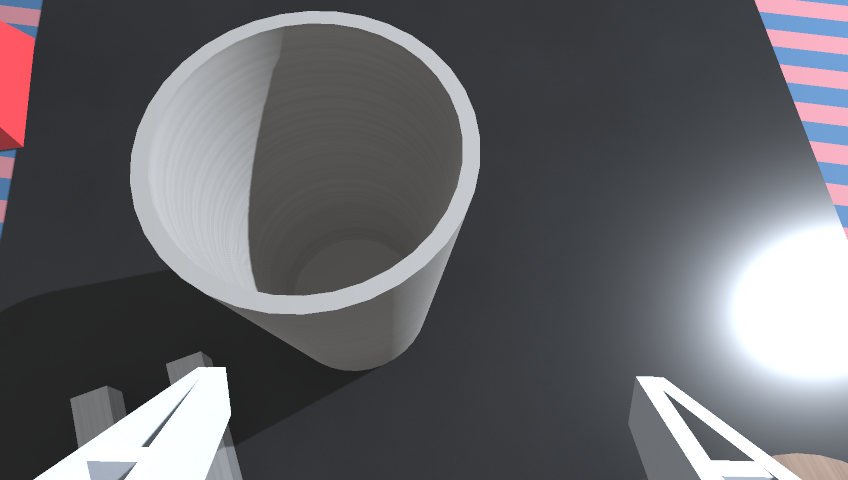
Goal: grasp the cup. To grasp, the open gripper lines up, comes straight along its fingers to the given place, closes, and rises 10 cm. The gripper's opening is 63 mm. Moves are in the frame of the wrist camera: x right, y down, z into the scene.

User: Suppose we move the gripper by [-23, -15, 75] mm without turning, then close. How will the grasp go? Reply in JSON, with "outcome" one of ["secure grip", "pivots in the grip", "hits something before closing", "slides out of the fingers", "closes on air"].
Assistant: {"outcome": "secure grip"}
